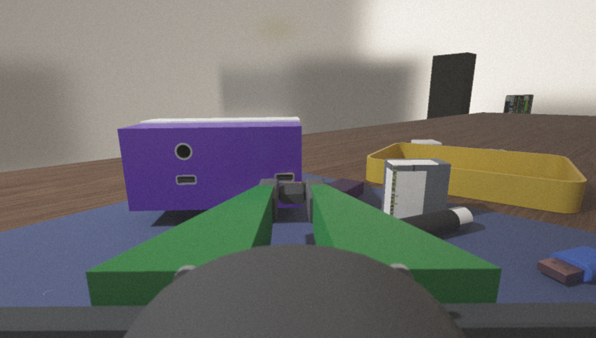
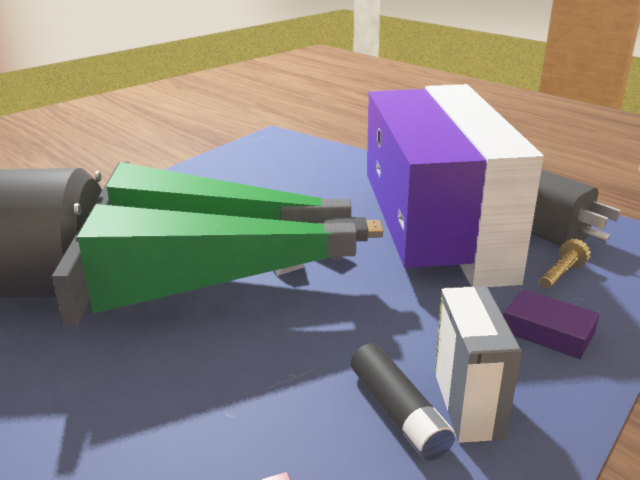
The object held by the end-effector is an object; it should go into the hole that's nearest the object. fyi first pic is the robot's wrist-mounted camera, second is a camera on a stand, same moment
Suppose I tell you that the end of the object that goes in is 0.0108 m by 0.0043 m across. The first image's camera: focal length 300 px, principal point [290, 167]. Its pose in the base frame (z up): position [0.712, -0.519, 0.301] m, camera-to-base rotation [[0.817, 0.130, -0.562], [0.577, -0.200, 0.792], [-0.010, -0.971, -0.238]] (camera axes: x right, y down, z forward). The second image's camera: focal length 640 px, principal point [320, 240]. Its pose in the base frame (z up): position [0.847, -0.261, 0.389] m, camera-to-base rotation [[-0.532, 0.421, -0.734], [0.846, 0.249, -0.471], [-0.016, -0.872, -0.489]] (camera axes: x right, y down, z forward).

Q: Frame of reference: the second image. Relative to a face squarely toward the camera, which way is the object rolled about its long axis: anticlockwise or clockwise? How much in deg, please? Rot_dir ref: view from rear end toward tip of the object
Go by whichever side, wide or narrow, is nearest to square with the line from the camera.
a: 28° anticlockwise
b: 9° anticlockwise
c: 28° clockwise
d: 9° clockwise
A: c
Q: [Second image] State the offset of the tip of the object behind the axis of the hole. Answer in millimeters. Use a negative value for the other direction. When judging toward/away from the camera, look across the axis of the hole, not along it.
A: -2.9
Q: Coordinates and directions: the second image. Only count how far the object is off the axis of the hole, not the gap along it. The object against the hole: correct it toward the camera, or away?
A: away
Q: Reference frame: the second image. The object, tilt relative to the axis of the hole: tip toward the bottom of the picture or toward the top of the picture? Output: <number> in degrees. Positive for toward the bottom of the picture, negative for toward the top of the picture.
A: 2
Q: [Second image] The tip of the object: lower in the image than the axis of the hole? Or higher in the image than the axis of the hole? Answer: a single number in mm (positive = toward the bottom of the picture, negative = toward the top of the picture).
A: 3.7
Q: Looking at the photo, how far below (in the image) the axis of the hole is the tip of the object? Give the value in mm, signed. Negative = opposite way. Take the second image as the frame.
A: 3.7
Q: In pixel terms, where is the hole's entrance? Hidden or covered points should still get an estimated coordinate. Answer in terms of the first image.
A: [284, 177]
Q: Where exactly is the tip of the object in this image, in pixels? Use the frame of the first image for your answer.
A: [292, 185]
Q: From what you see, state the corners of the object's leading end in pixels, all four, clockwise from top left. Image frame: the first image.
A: [283, 181], [301, 181], [301, 188], [283, 188]
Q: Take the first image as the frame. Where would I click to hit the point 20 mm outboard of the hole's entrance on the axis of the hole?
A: [285, 187]
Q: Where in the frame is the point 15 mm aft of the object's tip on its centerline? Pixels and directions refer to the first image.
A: [292, 192]
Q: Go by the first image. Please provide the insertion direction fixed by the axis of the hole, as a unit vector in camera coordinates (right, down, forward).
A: [-0.04, -0.24, 0.97]
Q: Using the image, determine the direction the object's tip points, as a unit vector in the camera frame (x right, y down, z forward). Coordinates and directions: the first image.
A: [0.00, -0.22, 0.98]
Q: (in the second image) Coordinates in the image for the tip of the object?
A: [381, 228]
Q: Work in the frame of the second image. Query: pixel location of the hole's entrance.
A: [401, 219]
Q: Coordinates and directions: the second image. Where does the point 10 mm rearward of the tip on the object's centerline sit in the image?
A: [360, 229]
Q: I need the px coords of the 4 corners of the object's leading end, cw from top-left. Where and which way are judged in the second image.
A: [380, 219], [383, 230], [382, 238], [379, 227]
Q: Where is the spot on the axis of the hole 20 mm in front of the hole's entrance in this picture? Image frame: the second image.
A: [358, 221]
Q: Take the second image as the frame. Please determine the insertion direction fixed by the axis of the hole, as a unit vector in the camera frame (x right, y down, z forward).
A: [1.00, -0.06, 0.08]
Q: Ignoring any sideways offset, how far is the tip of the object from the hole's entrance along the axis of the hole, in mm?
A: 10.0 mm
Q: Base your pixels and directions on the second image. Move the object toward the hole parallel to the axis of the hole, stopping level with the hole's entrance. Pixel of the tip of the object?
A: [403, 227]
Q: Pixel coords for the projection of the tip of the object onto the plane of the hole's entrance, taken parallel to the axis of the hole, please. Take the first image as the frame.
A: [291, 180]
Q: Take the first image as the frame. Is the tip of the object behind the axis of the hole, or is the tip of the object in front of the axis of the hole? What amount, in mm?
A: 2.3 mm behind
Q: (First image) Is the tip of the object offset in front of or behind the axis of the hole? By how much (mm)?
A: 2.3 mm behind
